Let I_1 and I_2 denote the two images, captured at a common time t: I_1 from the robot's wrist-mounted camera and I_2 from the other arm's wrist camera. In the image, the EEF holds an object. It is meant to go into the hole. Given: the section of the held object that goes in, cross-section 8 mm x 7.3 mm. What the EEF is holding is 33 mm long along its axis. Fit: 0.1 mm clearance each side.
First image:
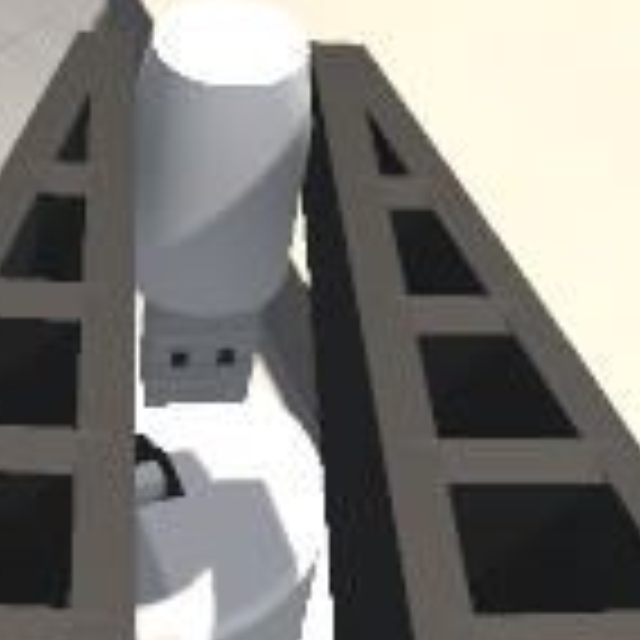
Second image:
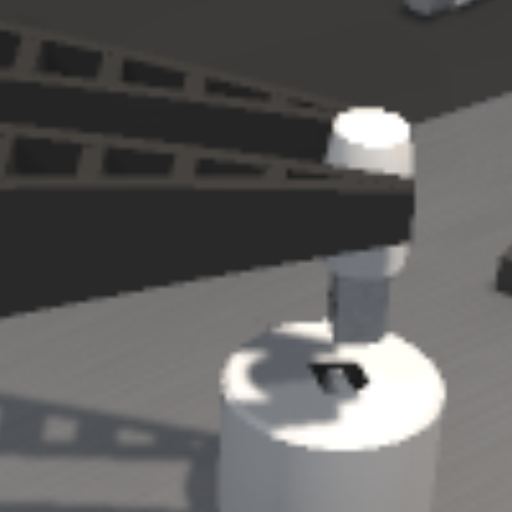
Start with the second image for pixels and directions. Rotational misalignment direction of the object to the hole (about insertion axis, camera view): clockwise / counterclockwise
clockwise
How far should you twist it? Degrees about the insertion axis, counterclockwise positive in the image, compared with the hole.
+11
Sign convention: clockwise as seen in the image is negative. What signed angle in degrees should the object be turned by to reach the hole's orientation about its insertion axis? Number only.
11
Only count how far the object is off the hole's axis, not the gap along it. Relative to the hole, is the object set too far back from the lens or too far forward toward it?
Too far forward toward the lens, 5 mm.
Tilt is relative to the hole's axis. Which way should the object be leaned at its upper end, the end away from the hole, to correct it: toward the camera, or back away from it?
Back away from it
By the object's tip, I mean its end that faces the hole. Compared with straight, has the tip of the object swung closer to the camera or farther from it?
farther
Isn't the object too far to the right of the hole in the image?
Yes
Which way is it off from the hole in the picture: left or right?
Right
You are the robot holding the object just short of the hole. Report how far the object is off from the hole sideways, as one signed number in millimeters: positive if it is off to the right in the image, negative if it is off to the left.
+2 mm
